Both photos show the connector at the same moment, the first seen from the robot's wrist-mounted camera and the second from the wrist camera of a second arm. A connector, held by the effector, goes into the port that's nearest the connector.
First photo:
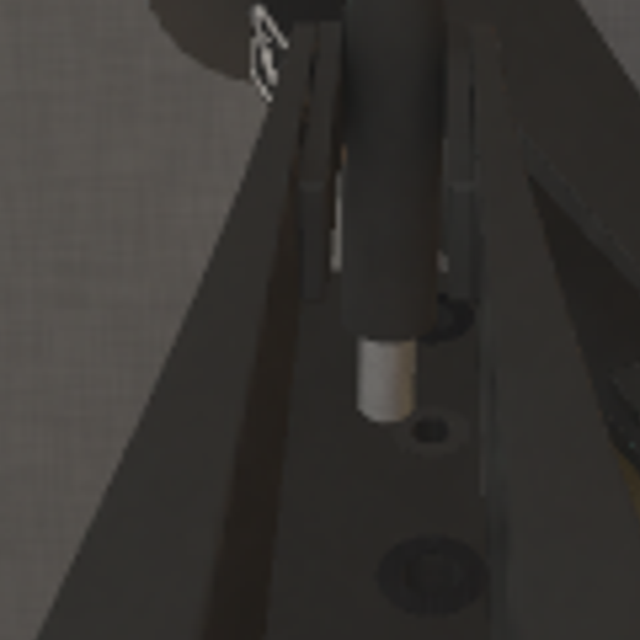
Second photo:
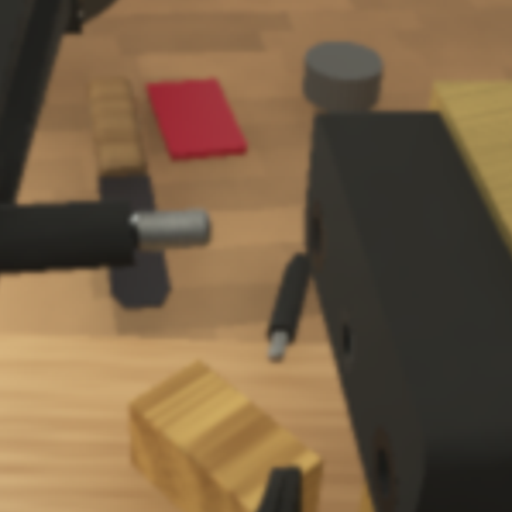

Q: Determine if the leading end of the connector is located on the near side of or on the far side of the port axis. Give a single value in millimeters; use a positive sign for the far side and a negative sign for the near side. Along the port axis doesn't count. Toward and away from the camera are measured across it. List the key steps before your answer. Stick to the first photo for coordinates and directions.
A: The first photo: leading end at [386, 412], port at [432, 574]
The second photo: leading end at [210, 227], port at [317, 236]
Let g be the gap along the axis, d the offset away from the first photo's camera, and s the offset to the right in the first photo
s ≈ -4.6 mm
In the first photo it looks 14.7 mm out along the axis: 0.77 g + 0.64 d + 0.01 s = 14.7
In the second photo it looks 15.6 mm out along the axis: 0.98 g - 0.15 d + 0.11 s = 15.6
Solving: g = 16.9 mm, d = 2.8 mm
Final answer: +2.8
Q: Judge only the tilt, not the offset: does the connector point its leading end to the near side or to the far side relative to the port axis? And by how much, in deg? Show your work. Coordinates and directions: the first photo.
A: Leading end at [386, 412]
30 mm back along its center line: [392, 141]
If it were straight, that would be at [385, 141]
The difference has a component of 0.2 px to the near side
At about 4.83 px/mm, that's 0.2 / 4.83 = 0.0 mm
Its tail end leans asin(0.0 / 30) = 0° that way
Final answer: 0°
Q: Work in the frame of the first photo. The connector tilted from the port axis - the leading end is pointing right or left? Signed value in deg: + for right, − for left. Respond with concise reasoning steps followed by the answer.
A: Leading end at [386, 412]
30 mm back along its center line: [392, 141]
If it were straight, that would be at [385, 141]
The difference has a component of 7.5 px right
At about 10.19 px/mm, that's 7.5 / 10.19 = 0.7 mm
Its tail end leans asin(0.7 / 30) = 1° that way, so its leading end points left
Final answer: -1
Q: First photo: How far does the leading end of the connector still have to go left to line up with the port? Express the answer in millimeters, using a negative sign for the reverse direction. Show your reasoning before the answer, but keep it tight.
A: Leading end at [386, 412], port at [432, 574]
Gap along the axis ≈ 16.8 mm
Pushed straight in, it lands at [387, 555]
Its miss has a component of 44.6 px left
Scale that way ≈ 9.69 px/mm
Offset = 44.6 / 9.69 = 4.6 mm
Final answer: -4.6
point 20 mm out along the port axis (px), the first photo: [432, 401]
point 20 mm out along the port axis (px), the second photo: [186, 242]
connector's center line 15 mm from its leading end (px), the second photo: [103, 234]
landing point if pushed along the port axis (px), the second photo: [323, 223]
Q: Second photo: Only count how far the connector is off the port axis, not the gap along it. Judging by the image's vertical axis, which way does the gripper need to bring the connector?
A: Down
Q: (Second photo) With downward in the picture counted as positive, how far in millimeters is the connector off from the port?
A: -1.9 mm
